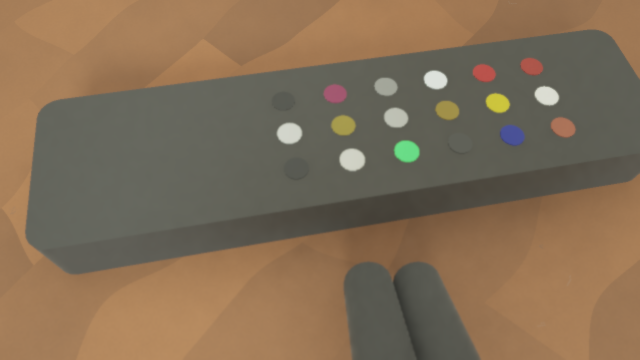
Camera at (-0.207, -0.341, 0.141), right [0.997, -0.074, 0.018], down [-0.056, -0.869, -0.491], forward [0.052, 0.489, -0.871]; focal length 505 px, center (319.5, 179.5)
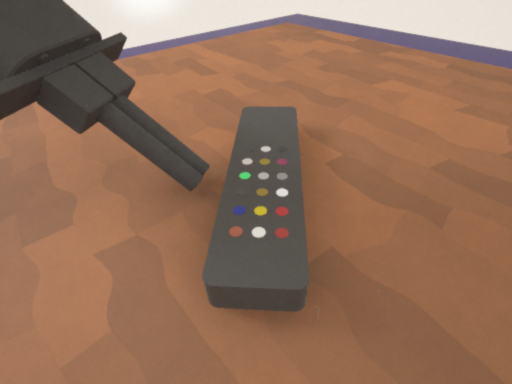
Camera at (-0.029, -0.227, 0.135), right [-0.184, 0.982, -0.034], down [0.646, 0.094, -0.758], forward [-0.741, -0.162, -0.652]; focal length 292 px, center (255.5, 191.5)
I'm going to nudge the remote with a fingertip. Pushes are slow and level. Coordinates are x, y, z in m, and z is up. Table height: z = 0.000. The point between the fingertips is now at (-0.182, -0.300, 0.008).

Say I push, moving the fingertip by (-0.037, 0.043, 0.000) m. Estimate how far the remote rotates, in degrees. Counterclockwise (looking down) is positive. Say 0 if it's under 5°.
-18

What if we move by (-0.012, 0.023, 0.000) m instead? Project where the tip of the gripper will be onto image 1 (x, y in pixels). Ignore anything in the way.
(341, 211)
